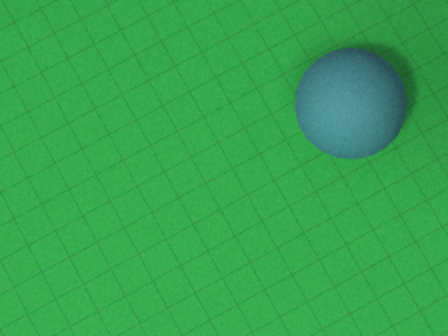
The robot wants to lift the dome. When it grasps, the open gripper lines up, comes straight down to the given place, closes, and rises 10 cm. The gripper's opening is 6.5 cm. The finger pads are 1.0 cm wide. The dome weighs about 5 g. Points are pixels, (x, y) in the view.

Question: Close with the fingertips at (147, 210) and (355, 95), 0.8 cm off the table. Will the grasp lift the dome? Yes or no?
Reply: No
